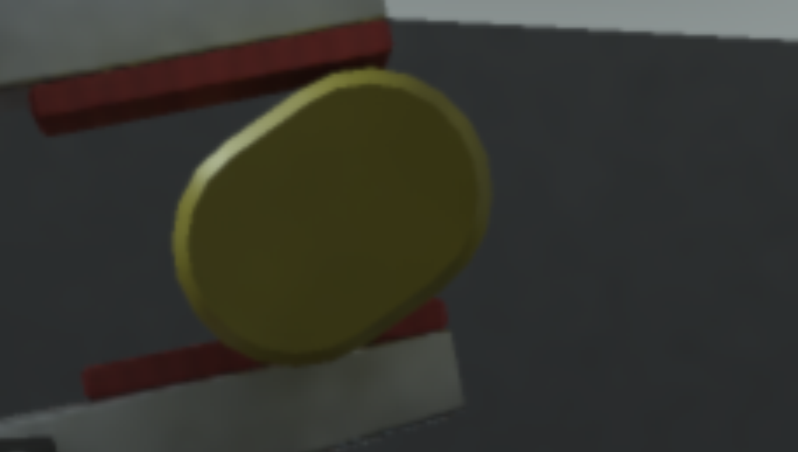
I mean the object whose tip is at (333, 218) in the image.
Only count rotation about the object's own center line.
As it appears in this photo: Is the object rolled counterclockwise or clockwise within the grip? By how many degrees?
24 deg counterclockwise
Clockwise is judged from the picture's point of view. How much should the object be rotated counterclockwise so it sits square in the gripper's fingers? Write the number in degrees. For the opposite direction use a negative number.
-24
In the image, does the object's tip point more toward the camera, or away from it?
Toward
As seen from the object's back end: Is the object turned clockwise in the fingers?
Yes
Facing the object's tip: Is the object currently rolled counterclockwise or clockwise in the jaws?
Counterclockwise
